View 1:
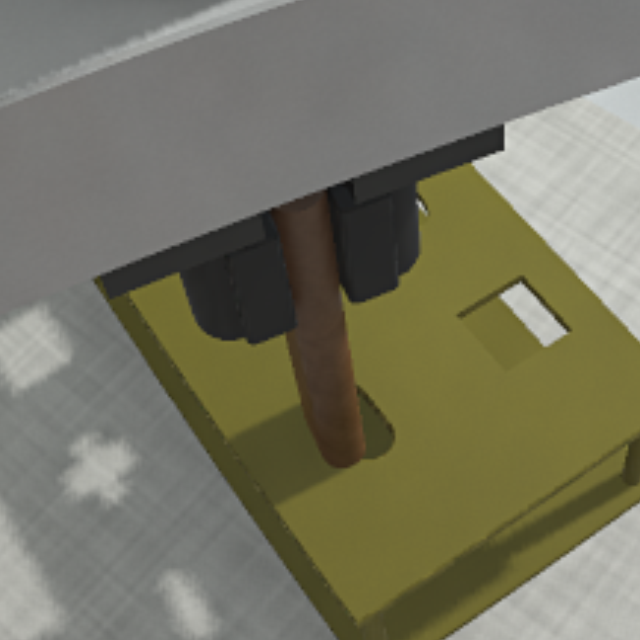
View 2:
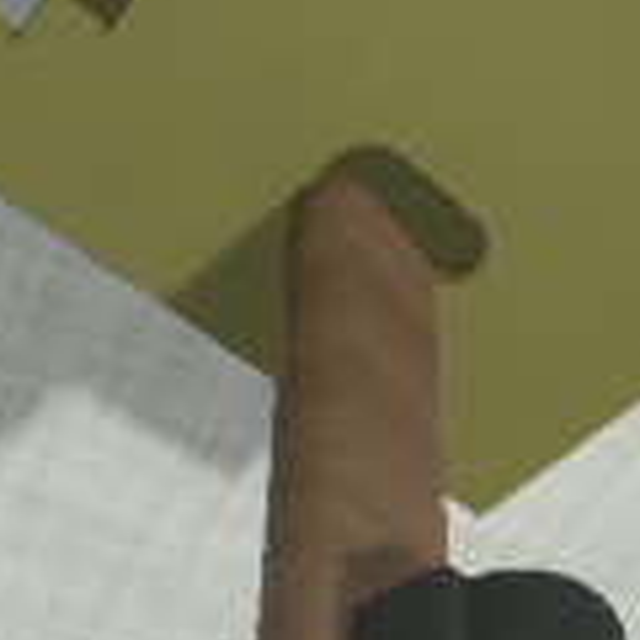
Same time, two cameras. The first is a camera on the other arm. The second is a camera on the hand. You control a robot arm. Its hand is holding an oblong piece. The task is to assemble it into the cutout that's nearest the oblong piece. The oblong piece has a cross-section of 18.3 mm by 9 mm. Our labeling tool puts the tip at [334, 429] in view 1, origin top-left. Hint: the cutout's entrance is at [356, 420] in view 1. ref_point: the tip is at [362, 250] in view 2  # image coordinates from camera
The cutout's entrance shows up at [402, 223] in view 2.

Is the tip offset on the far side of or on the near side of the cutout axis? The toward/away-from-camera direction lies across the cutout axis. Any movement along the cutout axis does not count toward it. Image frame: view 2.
far side
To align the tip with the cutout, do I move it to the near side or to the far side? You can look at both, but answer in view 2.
near side
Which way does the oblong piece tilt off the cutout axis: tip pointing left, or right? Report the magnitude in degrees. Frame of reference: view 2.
0 deg
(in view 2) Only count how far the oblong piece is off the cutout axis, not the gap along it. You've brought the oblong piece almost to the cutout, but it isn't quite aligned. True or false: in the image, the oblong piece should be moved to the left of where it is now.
False
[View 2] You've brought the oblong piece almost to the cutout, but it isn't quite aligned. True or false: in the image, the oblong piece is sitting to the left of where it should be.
True
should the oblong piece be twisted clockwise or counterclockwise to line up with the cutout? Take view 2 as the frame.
counterclockwise
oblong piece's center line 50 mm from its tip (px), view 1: [306, 287]
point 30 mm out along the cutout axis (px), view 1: [343, 341]
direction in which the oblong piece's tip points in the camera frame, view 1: [-0.01, 0.52, 0.86]
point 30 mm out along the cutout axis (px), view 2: [407, 425]
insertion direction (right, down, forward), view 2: [0.00, -0.77, 0.63]
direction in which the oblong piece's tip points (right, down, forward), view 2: [0.00, -0.77, 0.63]
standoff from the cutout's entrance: 0 mm
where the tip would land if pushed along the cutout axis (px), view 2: [362, 249]
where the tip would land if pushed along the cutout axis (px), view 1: [334, 430]
